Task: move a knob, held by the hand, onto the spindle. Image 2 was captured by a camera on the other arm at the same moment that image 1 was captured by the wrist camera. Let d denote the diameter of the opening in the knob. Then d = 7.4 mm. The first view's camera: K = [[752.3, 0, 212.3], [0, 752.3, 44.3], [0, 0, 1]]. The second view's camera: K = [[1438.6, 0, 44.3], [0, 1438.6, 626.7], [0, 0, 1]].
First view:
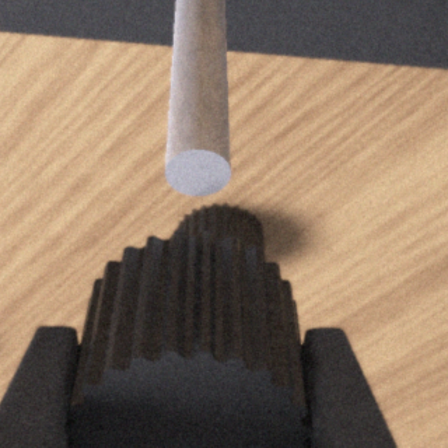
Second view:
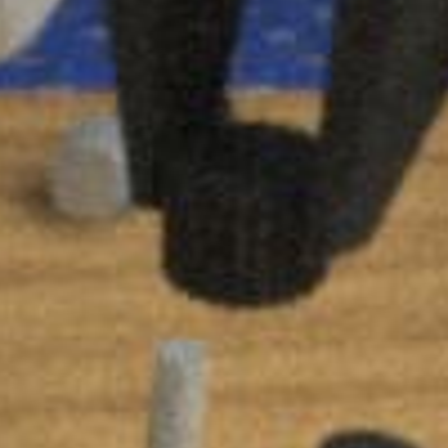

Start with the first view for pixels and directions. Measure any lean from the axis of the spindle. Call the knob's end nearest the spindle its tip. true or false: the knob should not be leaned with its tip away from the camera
true
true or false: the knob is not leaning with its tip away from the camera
false
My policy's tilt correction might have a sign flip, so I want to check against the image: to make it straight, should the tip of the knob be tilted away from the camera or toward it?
The tip should be tilted toward the camera.
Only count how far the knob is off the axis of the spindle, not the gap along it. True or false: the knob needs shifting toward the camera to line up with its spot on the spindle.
True
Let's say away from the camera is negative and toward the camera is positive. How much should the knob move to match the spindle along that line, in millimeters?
+12.3 mm
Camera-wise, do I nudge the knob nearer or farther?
nearer
